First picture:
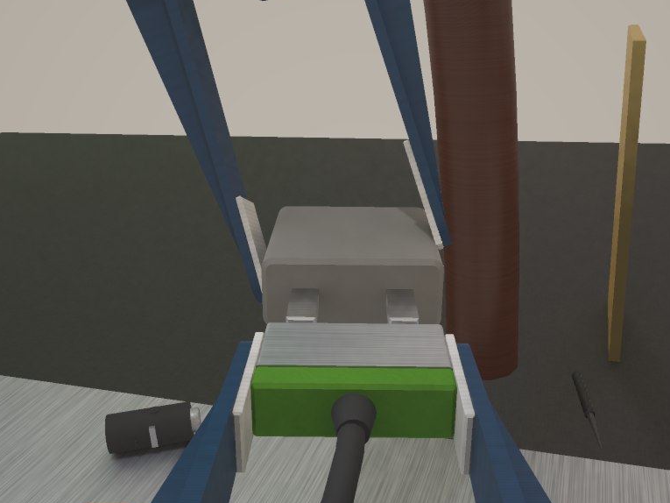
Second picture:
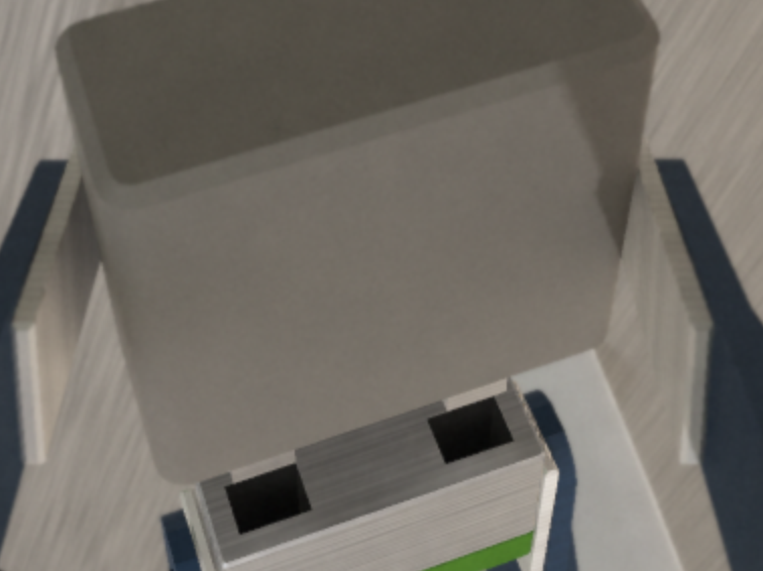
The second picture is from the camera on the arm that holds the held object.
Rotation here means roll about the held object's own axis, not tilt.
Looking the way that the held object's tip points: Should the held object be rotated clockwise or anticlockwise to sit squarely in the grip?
clockwise
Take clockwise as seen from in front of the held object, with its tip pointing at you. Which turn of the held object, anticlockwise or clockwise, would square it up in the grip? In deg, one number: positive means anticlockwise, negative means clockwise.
19.6
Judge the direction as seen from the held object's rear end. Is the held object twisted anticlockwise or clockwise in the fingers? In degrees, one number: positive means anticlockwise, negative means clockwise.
19.6
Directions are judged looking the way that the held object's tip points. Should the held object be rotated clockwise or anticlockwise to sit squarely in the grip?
clockwise
